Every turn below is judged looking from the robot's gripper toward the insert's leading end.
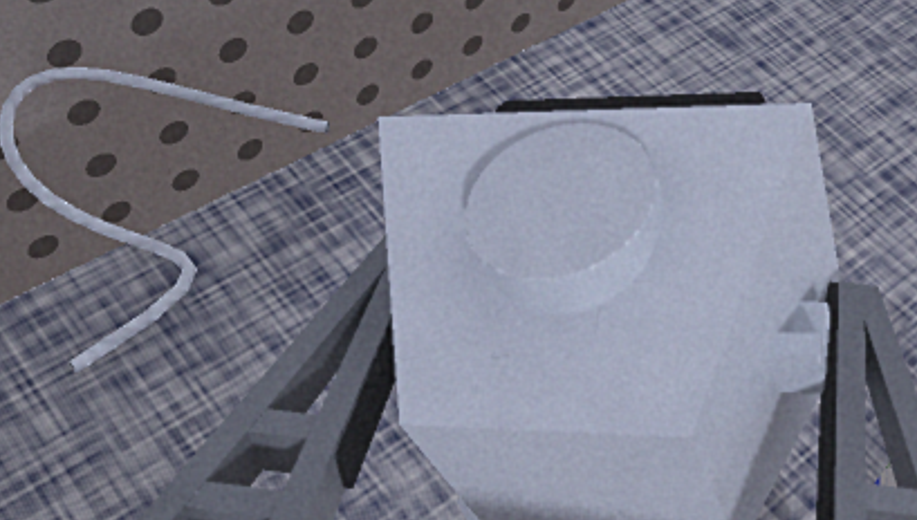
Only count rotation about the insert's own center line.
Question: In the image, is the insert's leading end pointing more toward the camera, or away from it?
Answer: Away

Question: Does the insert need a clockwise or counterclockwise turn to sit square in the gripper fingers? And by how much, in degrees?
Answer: Clockwise, 12.7°
